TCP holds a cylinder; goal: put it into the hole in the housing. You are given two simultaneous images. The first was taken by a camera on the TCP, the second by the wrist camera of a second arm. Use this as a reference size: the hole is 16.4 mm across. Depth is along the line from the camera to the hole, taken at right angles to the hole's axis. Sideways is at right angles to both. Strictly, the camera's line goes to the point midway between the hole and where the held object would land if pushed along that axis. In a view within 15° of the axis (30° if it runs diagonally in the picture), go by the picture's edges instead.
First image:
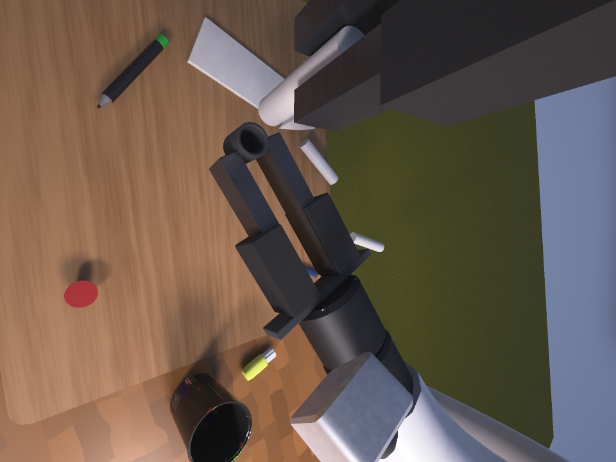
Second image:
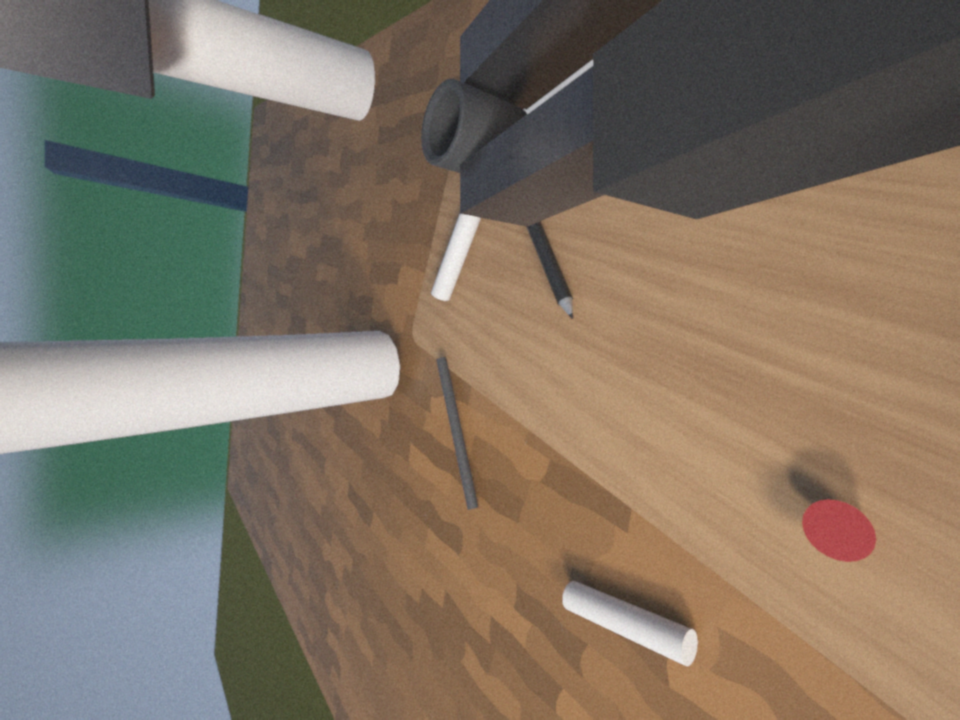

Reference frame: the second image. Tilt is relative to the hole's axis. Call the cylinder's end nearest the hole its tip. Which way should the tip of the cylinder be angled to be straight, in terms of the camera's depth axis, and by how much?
Toward the camera, 4°
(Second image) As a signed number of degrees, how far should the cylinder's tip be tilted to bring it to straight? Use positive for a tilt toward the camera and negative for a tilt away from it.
+4°
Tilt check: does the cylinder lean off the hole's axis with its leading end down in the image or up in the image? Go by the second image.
Up
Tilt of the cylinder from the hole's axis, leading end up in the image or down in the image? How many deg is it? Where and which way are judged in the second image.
4 deg up
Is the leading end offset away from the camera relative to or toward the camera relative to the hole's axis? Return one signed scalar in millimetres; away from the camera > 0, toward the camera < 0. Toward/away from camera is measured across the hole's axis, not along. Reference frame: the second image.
+11.0
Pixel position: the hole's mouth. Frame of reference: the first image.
x=253, y=139
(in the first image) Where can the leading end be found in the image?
x=271, y=111
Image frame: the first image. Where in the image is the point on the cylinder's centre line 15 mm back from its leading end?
x=283, y=102
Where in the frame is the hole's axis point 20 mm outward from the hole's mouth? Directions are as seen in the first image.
x=269, y=129
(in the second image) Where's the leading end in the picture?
x=361, y=86
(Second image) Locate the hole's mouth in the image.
x=440, y=122
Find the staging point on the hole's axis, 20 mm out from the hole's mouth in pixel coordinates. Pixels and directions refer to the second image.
x=369, y=97
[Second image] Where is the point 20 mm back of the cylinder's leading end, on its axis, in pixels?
x=279, y=62
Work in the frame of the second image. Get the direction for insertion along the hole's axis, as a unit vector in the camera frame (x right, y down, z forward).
[0.80, 0.00, 0.59]
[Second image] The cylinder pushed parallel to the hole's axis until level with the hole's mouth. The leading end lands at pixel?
x=424, y=109
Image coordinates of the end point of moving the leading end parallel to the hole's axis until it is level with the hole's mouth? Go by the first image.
x=256, y=122
